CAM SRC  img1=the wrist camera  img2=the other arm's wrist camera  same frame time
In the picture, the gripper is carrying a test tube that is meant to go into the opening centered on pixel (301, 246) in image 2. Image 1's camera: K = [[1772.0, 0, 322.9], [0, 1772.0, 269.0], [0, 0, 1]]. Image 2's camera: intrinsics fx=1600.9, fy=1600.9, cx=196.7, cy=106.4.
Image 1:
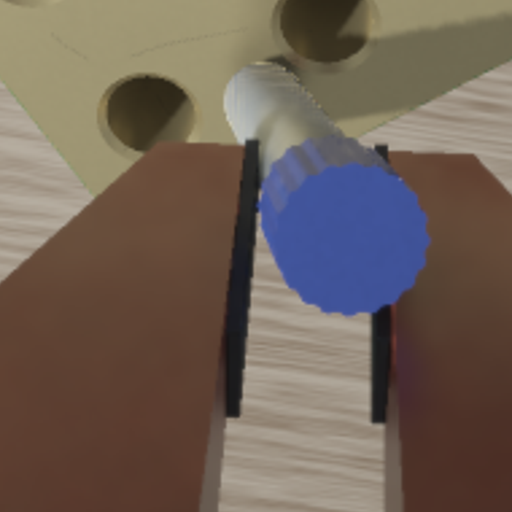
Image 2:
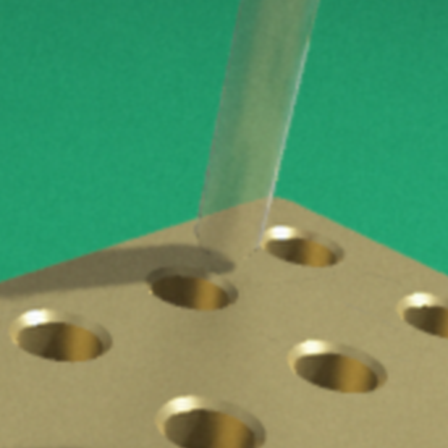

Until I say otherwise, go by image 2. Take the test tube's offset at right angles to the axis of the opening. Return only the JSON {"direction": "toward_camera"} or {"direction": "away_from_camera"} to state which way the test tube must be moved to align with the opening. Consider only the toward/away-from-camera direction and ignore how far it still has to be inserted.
{"direction": "away_from_camera"}
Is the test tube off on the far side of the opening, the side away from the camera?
No
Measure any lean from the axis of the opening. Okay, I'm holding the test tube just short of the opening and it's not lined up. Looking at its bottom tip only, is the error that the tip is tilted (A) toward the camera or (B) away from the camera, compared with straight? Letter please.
B
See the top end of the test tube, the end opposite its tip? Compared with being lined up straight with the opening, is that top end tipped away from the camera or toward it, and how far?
Toward the camera, 23 degrees.
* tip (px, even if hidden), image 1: (263, 100)
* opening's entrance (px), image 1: (150, 119)
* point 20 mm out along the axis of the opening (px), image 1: (130, 220)
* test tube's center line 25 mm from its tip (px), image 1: (286, 137)
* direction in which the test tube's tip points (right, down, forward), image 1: [-0.12, -0.23, 0.97]
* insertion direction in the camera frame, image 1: [0.02, -0.57, 0.82]
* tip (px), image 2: (227, 238)
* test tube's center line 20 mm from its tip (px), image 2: (252, 126)
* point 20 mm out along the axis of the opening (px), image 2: (330, 106)
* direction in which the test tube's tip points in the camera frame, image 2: [-0.13, 0.72, 0.68]
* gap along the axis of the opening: 3.1 mm
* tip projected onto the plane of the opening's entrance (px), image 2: (223, 260)
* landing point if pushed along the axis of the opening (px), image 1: (264, 86)
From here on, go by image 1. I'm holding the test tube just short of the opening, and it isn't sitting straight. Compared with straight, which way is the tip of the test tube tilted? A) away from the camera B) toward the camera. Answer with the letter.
A
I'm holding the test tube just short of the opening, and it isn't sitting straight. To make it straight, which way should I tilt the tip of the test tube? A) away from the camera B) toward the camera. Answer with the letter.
B
